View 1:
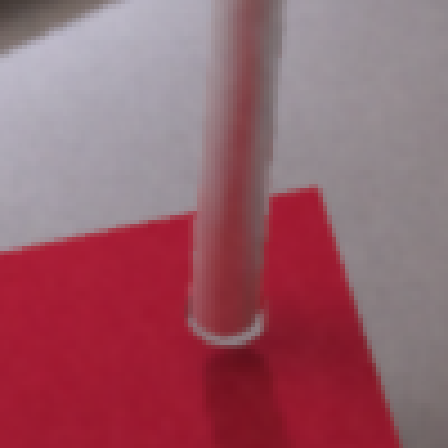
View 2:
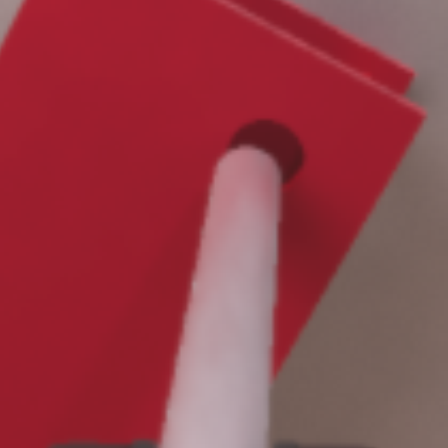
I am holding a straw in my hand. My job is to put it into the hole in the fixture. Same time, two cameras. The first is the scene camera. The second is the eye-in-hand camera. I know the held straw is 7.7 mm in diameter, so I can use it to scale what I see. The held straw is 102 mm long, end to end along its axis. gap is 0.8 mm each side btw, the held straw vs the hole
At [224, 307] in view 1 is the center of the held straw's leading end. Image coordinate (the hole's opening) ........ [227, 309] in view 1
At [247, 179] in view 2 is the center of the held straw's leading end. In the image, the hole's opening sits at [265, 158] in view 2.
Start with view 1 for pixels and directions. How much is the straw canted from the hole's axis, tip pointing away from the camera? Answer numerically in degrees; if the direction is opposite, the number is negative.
1
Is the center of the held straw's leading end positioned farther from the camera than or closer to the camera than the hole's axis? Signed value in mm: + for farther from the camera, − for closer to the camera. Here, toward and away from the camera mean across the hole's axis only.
-2
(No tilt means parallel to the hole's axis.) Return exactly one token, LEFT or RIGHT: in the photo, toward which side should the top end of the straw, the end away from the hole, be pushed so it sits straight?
LEFT
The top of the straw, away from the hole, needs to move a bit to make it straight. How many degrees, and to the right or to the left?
3° to the left
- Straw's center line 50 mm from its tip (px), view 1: [244, 45]
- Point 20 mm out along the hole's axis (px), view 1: [225, 206]
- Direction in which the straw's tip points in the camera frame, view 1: [-0.01, 0.68, 0.74]
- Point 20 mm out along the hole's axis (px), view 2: [256, 198]
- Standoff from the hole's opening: 4 mm
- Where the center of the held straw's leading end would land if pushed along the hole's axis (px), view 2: [249, 171]
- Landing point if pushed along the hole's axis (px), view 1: [225, 328]
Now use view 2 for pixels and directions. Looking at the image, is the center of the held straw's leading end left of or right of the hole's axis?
Left
